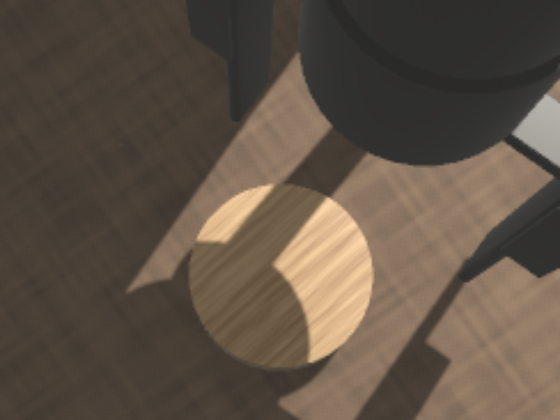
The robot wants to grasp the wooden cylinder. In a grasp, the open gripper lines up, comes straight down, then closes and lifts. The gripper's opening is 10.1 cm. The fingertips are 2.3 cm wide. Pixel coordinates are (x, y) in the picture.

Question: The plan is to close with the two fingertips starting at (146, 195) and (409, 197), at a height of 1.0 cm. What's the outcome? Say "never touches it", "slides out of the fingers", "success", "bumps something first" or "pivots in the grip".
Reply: slides out of the fingers
